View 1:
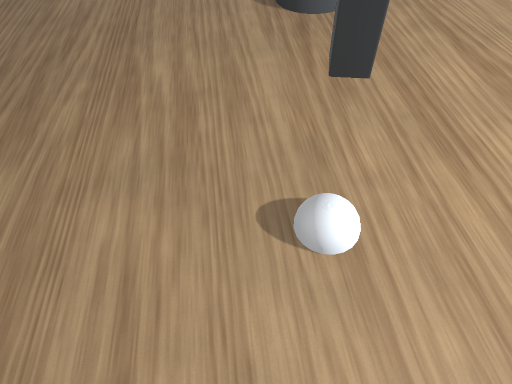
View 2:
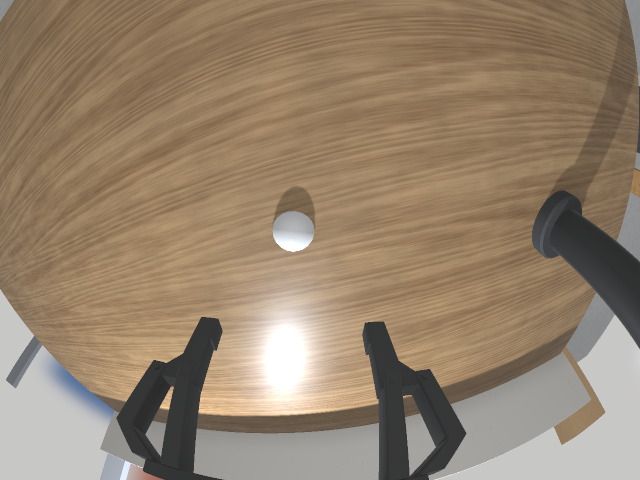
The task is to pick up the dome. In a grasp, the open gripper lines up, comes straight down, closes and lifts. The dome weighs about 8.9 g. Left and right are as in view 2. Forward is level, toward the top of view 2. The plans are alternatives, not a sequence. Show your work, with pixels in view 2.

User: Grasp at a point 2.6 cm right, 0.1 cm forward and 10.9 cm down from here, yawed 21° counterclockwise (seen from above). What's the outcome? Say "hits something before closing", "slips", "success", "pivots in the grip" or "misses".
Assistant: Open fingertips: (289, 241) and (371, 214)
Their height above the table: 1.4 cm
Way in: a finger hits the dome at (287, 241).
Answer: hits something before closing

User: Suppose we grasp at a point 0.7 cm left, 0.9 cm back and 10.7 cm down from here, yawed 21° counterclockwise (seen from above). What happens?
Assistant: Open fingertips: (253, 252) and (332, 226)
Their height above the table: 1.5 cm
Way in: clear.
The fingers overlap it by 0.4 cm from their tips.
They meet a corner or a slope.
That's too steep for friction to hold.
Answer: It slips out of the fingers as they lift.

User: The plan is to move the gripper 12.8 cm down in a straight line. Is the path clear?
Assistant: Path of the gripper's tip: (290, 328) to (300, 219)
Height above the table: 12.2 cm to -0.6 cm
After 12.4 cm, a finger hits the table at (257, 217).
Answer: No
